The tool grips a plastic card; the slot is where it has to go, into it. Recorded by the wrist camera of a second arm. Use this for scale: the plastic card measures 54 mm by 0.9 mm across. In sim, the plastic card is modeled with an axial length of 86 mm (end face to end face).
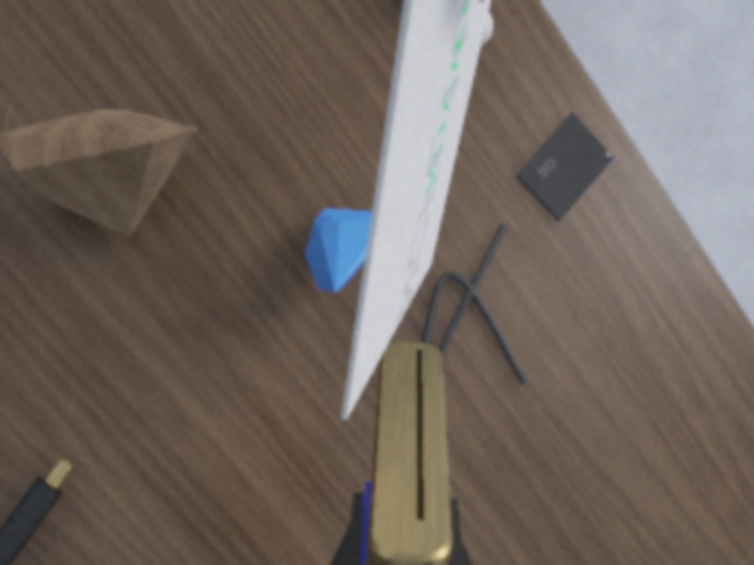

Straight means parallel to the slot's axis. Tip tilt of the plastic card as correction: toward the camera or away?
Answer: As correction, the tip should be tilted 7.1° toward the camera.
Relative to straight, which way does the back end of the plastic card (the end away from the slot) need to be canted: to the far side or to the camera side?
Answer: Far side
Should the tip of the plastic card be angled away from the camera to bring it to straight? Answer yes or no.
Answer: no
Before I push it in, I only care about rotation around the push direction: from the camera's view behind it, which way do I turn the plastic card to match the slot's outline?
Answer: Counterclockwise
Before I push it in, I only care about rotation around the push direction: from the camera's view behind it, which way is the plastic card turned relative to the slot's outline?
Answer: Clockwise
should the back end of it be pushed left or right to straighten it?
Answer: left
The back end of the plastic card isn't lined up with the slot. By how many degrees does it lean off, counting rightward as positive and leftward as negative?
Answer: +6.3°
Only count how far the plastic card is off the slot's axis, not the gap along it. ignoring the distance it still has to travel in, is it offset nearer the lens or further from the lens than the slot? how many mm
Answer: further from the lens, 13.4 mm
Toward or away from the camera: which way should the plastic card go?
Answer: Toward the camera
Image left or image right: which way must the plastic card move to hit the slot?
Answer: Image right
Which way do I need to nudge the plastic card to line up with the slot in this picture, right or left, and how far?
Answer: Right, 6.9 mm
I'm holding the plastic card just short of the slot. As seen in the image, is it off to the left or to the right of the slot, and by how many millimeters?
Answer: To the left, 6.9 mm
